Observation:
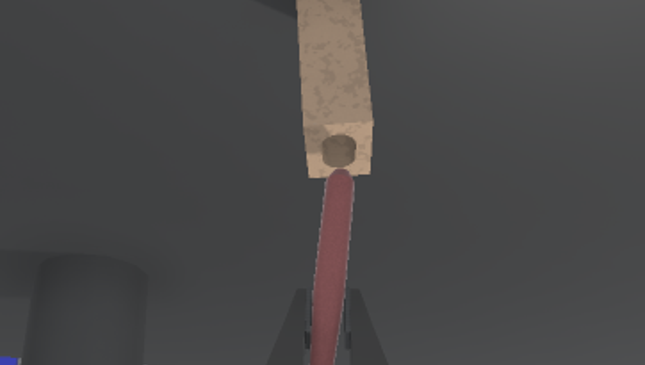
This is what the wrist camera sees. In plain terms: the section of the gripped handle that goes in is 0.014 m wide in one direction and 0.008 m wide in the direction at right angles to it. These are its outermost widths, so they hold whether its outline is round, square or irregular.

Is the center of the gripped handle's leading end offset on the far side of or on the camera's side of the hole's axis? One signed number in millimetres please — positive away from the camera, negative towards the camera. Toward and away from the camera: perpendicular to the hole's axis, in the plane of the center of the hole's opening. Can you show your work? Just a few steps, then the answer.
Leading end at (341, 177), hole at (338, 151)
Gap along the axis ≈ 10.2 mm
Pushed straight in, it lands at (338, 147)
Its miss has a component of 4.7 px towards the camera
Scale that way ≈ 2.11 px/mm
Offset = 4.7 / 2.11 = 2.2 mm
Answer: -2.2
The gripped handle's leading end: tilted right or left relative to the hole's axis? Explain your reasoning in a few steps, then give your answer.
Leading end at (341, 177)
50 mm back along its center line: (323, 345)
If it were straight, that would be at (354, 346)
The difference has a component of 30.6 px left
At about 4.01 px/mm, that's 30.6 / 4.01 = 7.6 mm
Its tail end leans asin(7.6 / 50) = 9° that way, so its leading end points right
Answer: right
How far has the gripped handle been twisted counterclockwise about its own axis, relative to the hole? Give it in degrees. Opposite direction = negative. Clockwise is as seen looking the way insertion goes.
-2
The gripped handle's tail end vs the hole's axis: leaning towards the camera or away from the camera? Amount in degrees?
towards, 1°
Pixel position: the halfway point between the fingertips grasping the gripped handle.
(328, 296)
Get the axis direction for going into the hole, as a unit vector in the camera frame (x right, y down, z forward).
[-0.06, -0.93, 0.37]
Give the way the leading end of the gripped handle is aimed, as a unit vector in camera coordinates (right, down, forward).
[0.10, -0.92, 0.38]
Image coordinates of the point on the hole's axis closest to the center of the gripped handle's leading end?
(341, 181)
